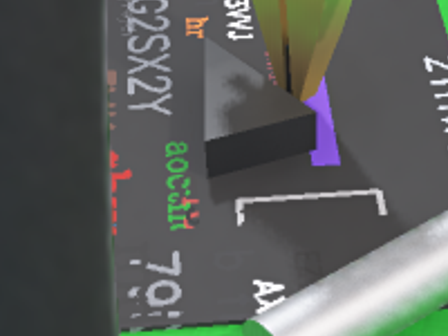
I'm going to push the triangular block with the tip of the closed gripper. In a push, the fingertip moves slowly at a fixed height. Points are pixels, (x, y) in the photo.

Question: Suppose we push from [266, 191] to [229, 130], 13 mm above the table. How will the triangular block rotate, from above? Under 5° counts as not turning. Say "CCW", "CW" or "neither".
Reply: CW
